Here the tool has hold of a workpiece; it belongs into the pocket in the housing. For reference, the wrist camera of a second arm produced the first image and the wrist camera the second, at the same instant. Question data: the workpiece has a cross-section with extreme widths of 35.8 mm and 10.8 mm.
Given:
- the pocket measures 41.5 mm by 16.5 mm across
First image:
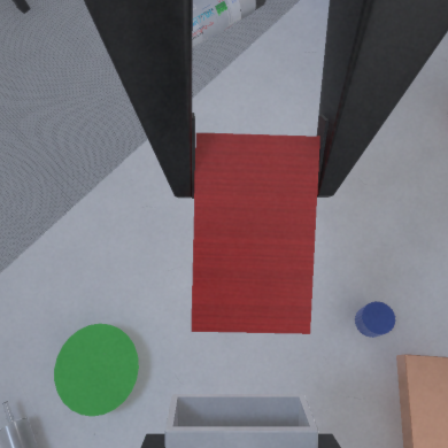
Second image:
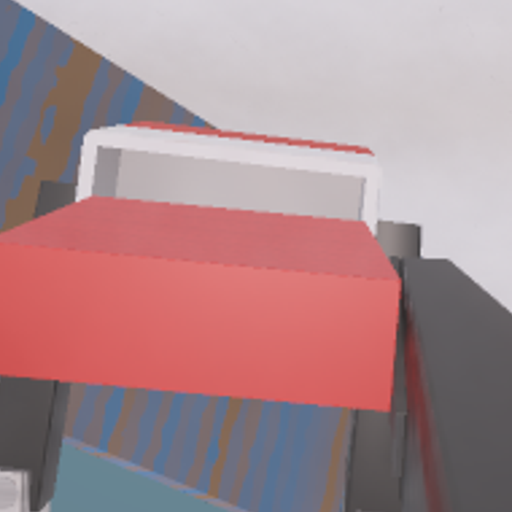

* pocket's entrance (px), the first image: (239, 410)
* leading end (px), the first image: (249, 326)
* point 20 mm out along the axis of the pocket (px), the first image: (240, 351)
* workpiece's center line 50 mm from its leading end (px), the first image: (254, 165)
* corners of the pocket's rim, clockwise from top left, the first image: (177, 397), (299, 397), (310, 426), (172, 426)
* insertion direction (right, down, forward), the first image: [0.00, 0.99, 0.10]
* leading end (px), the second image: (224, 250)
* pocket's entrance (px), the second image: (225, 216)
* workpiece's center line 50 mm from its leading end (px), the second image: (193, 310)
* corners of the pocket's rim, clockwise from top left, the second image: (97, 145), (366, 177), (354, 287), (83, 254)
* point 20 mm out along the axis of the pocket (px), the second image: (212, 230)
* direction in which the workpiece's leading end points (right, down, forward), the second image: [-0.02, 0.13, 0.99]
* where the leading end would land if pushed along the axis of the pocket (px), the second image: (240, 226)
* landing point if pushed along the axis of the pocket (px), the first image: (248, 413)
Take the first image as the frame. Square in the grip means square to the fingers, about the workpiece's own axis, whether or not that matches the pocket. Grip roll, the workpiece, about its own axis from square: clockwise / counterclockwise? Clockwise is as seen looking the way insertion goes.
clockwise
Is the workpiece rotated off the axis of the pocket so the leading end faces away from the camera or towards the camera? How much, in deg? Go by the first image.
towards, 1°
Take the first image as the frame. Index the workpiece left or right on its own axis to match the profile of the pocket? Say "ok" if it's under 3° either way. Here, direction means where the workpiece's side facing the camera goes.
ok
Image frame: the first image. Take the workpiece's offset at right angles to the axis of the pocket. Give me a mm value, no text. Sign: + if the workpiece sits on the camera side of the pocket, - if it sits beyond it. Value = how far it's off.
1.1
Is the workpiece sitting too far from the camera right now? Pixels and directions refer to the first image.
No
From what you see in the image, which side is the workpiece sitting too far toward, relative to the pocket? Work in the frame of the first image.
The right
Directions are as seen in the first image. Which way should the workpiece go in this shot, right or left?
It should go left.
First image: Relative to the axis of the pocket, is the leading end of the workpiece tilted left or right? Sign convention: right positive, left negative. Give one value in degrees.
-2
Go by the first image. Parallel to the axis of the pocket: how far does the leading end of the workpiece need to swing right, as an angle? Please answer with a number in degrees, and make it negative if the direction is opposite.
2
